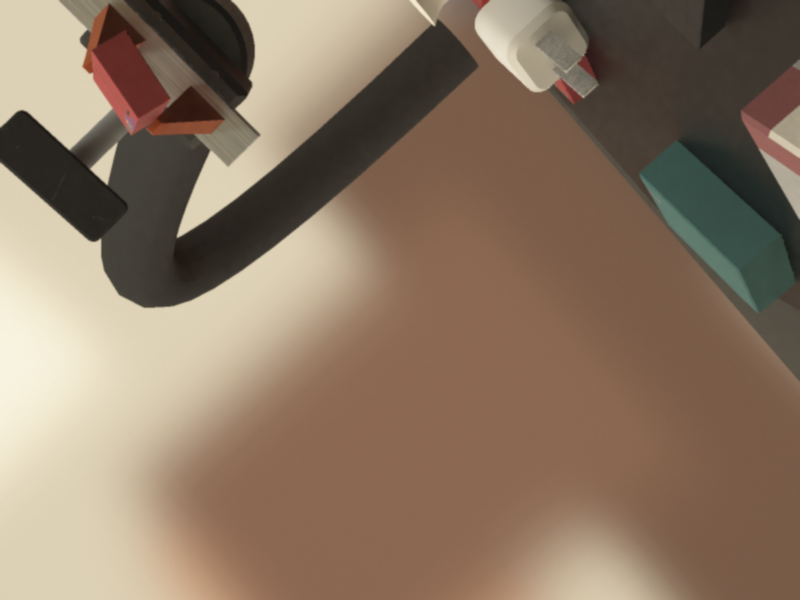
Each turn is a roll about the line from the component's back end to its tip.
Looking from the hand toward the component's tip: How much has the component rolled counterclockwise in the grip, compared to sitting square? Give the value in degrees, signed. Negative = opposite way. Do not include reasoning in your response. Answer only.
13

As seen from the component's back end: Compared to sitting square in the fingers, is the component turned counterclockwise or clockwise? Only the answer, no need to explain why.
counterclockwise

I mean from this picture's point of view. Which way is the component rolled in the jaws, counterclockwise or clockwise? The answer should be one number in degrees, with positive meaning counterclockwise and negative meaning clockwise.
-13

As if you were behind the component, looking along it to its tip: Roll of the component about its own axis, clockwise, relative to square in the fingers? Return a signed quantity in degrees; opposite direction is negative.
-13
